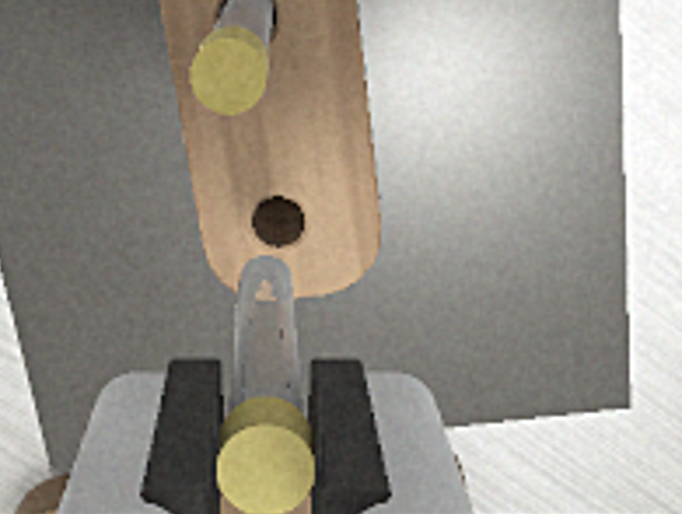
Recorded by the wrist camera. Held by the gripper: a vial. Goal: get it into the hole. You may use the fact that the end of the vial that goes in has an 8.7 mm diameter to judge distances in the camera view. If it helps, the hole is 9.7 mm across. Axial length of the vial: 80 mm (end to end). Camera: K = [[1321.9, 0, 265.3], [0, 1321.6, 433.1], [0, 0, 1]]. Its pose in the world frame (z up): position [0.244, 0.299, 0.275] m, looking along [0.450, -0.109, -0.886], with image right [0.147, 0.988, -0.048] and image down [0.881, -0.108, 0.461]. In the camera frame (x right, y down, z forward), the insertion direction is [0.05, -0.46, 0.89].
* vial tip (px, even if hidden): [265, 279]
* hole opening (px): [278, 223]
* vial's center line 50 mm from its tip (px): [265, 379]
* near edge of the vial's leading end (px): [268, 256]
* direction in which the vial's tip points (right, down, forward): [0.00, -0.36, 0.93]
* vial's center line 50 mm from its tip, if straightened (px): [247, 418]
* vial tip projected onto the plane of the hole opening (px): [272, 226]

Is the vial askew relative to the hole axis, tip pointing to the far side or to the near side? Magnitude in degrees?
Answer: far side, 6.6°

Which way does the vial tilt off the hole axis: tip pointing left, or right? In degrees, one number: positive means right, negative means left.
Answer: -1.9

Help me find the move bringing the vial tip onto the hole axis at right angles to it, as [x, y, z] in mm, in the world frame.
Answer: [-0.4, 1.0, 0.0]

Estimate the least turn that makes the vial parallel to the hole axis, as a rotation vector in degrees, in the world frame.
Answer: [4, 6, 0]
